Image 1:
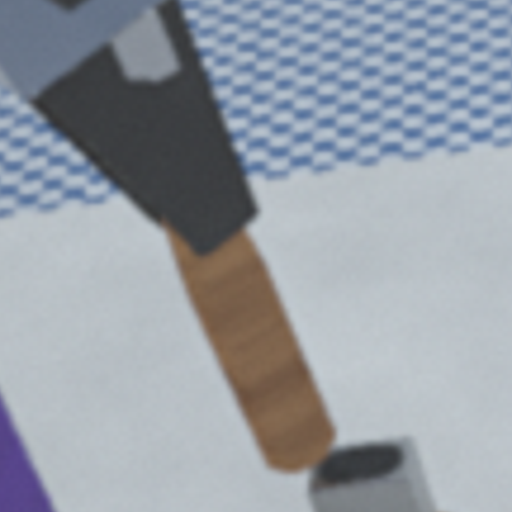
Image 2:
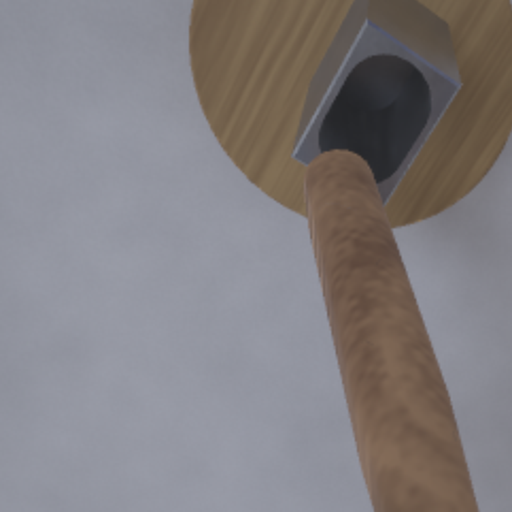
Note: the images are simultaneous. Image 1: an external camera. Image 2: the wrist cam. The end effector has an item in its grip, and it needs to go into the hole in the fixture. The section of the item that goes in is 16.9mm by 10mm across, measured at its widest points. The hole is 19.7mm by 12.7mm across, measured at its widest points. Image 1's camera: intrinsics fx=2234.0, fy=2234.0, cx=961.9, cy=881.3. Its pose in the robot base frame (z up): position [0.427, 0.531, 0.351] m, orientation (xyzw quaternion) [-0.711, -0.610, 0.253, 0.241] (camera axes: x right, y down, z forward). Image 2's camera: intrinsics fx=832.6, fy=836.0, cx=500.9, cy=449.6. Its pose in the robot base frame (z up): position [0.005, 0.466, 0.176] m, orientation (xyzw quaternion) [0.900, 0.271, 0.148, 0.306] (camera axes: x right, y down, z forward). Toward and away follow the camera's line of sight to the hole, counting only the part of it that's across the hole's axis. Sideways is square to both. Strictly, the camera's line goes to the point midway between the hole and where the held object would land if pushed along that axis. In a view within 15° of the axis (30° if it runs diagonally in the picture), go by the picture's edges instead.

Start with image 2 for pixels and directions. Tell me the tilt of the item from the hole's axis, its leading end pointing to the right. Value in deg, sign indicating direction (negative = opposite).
-11

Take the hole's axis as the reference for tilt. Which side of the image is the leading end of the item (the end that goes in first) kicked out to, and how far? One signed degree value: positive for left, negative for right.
11°

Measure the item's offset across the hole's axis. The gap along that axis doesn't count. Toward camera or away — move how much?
9.9 mm toward the camera.

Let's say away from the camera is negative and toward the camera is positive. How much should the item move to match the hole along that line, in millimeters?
+9.9 mm

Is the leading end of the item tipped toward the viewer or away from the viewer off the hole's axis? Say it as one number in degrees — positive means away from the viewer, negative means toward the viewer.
-5

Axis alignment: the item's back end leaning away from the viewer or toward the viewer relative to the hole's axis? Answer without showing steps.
Away

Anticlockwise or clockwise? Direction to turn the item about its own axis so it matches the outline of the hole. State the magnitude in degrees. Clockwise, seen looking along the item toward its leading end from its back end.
34° clockwise

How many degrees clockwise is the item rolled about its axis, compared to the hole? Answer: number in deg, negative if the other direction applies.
-34

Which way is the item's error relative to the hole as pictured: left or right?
Left

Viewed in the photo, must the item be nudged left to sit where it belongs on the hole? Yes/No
No
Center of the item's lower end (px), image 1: [305, 458]
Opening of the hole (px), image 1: [359, 463]
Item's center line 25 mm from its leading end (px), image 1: [270, 379]
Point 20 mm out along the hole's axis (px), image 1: [334, 388]
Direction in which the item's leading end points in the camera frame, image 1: [0.03, 0.49, 0.87]
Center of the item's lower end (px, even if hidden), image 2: [337, 192]
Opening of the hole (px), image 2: [374, 122]
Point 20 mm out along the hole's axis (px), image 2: [372, 174]
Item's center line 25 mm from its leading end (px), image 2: [363, 287]
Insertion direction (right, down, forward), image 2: [-0.10, -0.63, 0.77]
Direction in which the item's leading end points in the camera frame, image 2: [-0.27, -0.70, 0.67]
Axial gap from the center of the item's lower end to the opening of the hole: 3.2 mm
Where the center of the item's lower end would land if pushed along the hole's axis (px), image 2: [338, 183]
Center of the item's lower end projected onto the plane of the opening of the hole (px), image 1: [309, 469]
